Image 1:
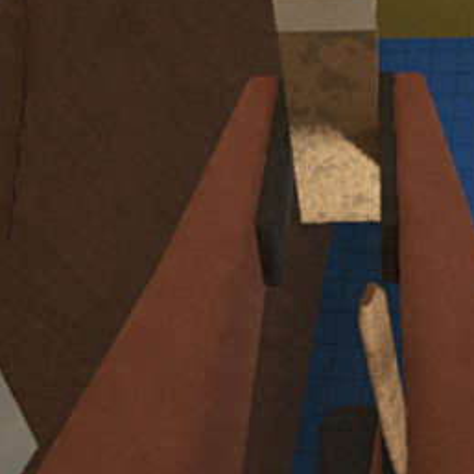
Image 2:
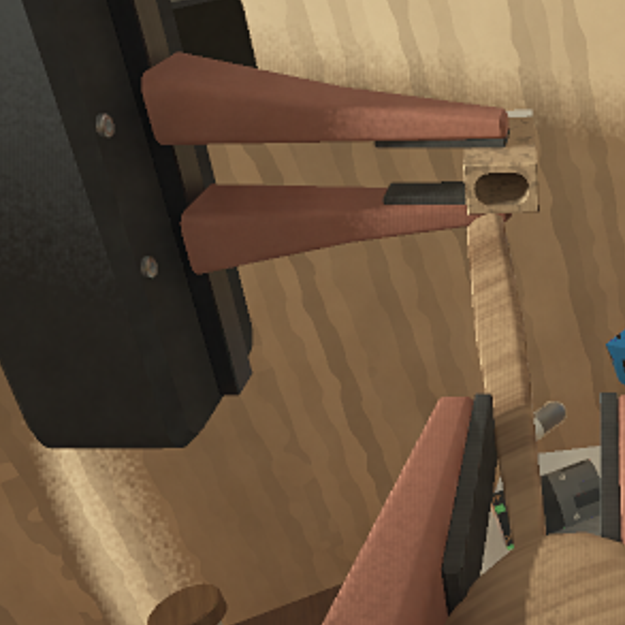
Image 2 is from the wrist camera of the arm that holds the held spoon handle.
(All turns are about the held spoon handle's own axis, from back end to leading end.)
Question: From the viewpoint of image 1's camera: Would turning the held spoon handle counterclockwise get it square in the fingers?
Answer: Yes
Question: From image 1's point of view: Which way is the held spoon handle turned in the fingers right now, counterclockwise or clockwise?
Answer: Clockwise
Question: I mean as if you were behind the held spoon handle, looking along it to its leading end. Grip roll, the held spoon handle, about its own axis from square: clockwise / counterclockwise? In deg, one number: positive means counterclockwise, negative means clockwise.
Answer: 22
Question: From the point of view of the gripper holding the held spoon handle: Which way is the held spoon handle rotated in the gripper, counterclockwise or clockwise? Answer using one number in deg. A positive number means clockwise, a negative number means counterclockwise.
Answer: -22
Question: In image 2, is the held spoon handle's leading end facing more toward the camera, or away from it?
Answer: Away
